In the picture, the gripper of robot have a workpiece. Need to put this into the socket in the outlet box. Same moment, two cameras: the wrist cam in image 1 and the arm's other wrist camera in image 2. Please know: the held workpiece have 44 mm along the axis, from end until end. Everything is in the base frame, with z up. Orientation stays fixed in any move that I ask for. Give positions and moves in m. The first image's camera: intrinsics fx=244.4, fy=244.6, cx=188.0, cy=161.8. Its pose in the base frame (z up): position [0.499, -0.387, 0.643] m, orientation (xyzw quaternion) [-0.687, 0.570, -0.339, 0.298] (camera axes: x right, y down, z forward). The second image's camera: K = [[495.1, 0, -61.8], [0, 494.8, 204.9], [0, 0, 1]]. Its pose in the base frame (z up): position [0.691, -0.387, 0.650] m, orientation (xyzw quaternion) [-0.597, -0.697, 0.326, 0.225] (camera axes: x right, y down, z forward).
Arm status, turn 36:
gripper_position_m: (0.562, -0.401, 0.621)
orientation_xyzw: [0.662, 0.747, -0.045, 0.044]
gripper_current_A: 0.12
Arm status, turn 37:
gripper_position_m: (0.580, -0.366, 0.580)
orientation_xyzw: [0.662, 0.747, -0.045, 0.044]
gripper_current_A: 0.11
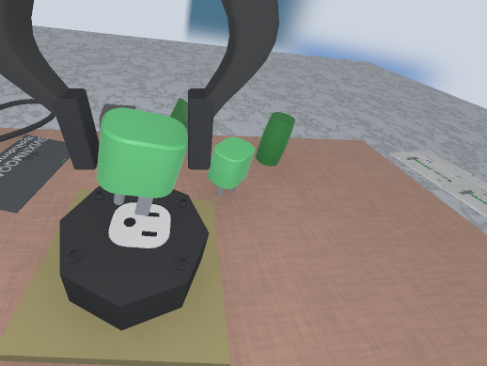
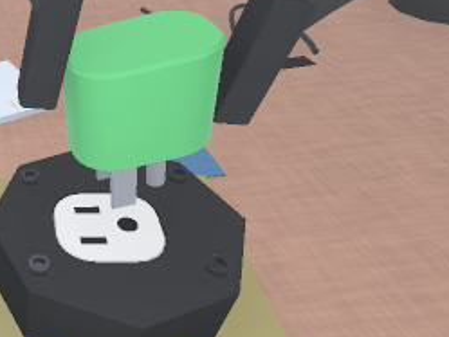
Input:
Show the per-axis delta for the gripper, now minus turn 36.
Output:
(0.018, 0.035, -0.041)
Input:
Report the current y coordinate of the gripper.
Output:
-0.366
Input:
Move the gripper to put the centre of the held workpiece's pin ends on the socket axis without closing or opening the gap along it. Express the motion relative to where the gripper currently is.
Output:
(0.001, -0.005, 0.000)
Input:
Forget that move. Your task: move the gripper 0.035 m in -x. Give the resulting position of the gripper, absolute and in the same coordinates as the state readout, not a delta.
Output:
(0.545, -0.366, 0.580)
